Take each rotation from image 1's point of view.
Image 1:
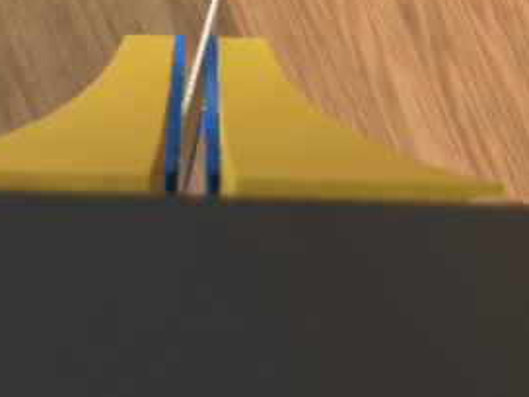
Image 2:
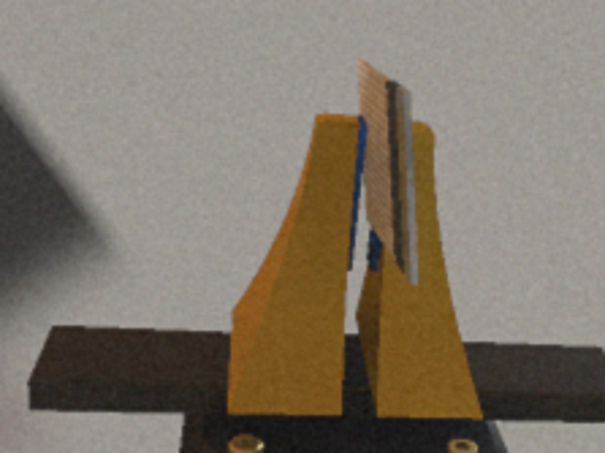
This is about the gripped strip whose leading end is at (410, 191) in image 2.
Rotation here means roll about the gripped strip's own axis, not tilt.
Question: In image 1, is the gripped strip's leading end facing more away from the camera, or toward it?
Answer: away
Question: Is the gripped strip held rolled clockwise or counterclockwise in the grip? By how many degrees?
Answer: clockwise, 9.0°
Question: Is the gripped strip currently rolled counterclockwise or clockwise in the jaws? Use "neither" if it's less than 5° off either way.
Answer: clockwise
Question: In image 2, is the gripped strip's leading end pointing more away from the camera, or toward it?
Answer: toward
